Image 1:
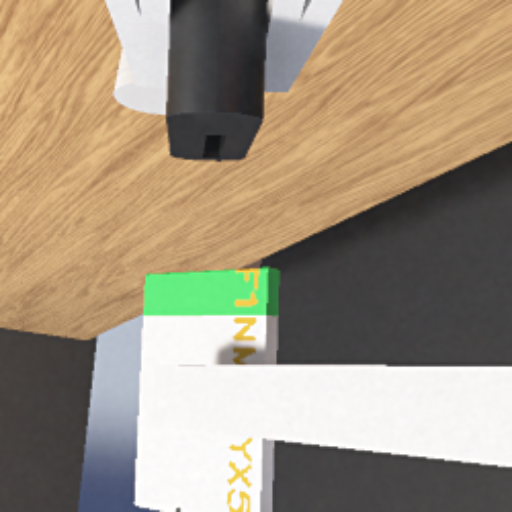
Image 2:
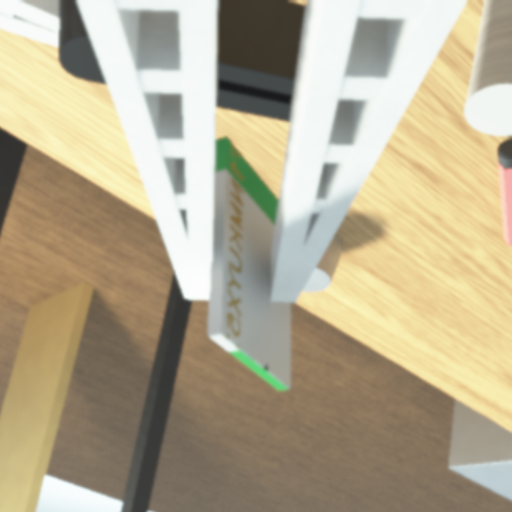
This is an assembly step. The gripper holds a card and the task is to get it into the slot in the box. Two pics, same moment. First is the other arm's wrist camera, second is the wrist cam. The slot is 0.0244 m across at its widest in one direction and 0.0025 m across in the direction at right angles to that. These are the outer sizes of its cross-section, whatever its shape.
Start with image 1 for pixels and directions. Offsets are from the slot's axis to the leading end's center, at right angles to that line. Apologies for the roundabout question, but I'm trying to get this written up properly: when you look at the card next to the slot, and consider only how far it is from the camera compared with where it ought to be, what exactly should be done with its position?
Move it closer to the camera
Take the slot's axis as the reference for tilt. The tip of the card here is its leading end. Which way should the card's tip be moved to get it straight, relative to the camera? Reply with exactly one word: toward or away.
toward
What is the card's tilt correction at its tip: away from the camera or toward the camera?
The tip needs 4.4° toward the camera.
